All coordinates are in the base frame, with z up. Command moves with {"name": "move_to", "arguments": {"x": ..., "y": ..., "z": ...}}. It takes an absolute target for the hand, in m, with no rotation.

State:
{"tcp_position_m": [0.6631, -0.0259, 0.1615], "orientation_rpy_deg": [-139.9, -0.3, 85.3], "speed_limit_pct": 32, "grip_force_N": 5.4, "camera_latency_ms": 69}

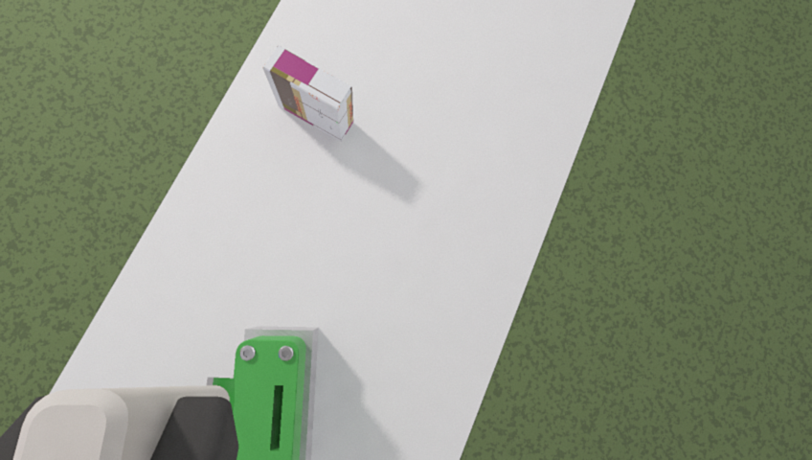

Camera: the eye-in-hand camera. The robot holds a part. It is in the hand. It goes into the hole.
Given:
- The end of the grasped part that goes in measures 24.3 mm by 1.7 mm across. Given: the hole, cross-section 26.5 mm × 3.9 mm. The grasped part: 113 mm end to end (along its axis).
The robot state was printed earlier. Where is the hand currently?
[0.6631, -0.0259, 0.1615]

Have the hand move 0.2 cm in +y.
{"name": "move_to", "arguments": {"x": 0.6631, "y": -0.0239, "z": 0.1615}}

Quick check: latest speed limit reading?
32%
